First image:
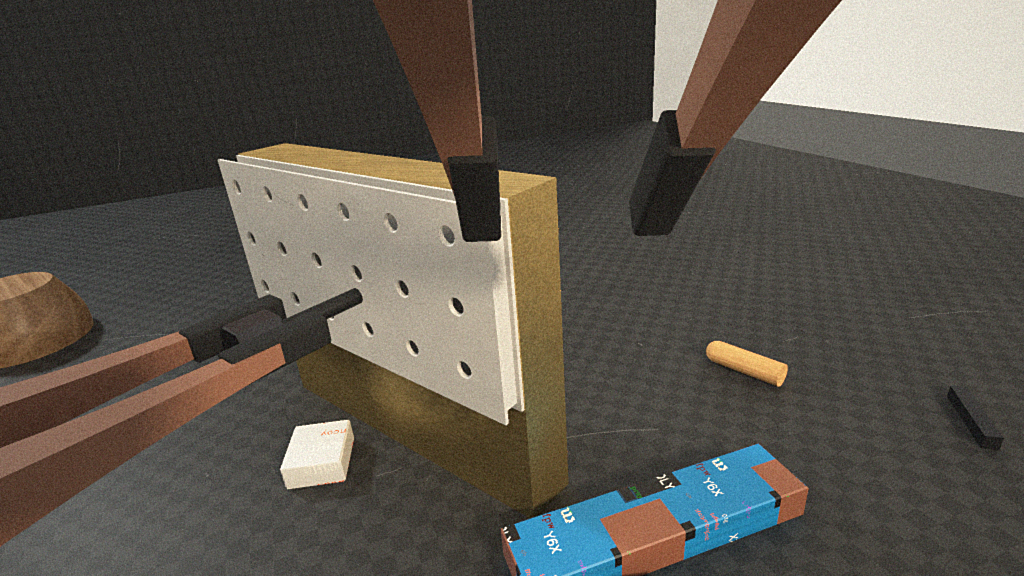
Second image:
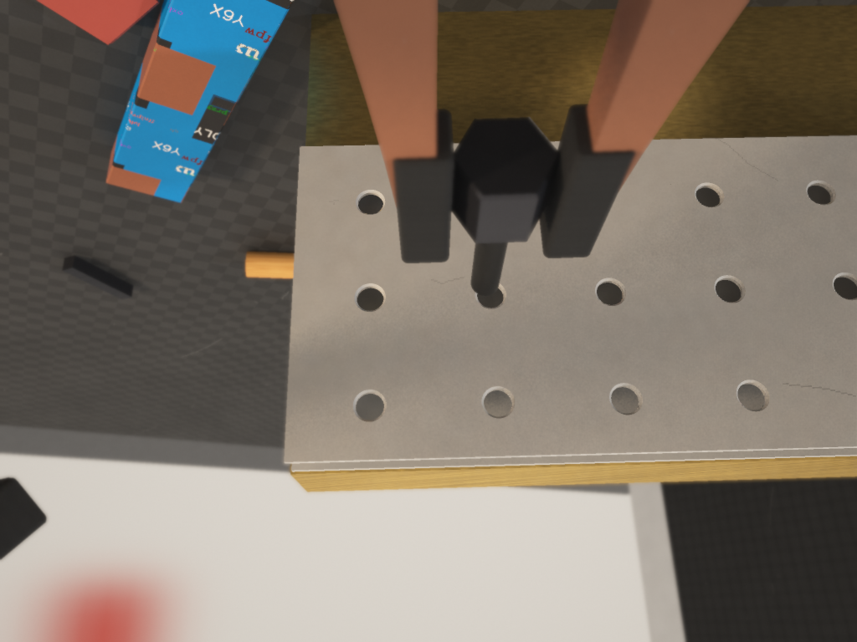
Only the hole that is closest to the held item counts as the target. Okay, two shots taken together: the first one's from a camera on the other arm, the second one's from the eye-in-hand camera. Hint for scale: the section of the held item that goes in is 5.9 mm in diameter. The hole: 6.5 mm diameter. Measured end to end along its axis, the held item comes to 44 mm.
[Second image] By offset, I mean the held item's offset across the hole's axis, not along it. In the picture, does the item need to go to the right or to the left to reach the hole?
It needs to go to the right.
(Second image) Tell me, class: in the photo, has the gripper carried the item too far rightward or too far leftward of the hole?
It has carried it too far leftward.
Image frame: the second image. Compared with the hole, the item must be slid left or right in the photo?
Right
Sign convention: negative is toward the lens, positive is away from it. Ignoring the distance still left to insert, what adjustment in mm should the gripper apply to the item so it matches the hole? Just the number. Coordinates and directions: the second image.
8.1
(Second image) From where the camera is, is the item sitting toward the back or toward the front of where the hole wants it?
front
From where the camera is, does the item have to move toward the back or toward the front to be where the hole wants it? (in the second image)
back
